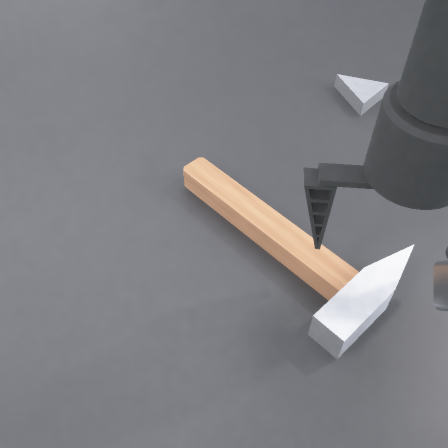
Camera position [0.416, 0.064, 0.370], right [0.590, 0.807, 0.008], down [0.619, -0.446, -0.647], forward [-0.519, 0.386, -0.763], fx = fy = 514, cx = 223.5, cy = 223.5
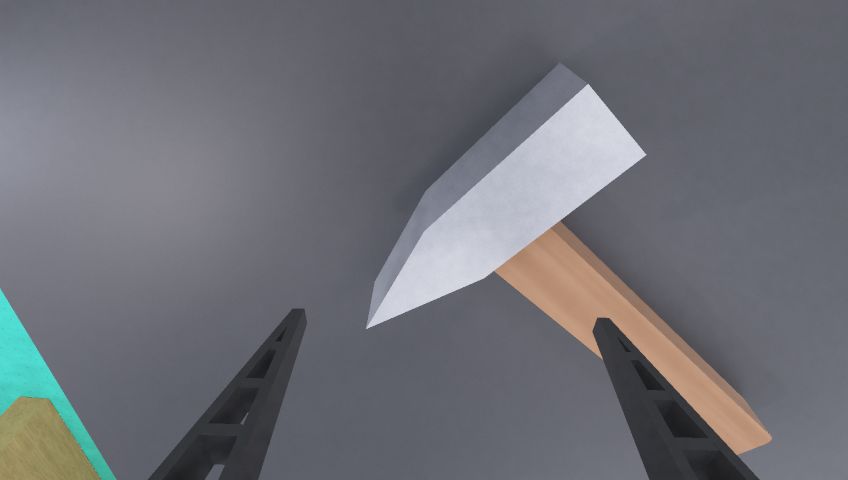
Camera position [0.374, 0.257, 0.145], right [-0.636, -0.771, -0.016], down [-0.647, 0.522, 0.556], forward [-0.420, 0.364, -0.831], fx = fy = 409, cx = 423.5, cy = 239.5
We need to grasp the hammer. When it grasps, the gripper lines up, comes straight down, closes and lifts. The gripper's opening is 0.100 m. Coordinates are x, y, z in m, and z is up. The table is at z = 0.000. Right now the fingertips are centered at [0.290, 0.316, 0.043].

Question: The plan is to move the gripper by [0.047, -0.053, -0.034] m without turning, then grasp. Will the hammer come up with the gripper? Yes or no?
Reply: No

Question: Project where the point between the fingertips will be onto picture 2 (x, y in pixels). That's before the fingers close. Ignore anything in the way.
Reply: [488, 86]

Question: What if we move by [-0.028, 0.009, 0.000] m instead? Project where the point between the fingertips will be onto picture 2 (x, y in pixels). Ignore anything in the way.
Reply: [476, 372]

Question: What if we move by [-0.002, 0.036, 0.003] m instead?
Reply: [378, 372]
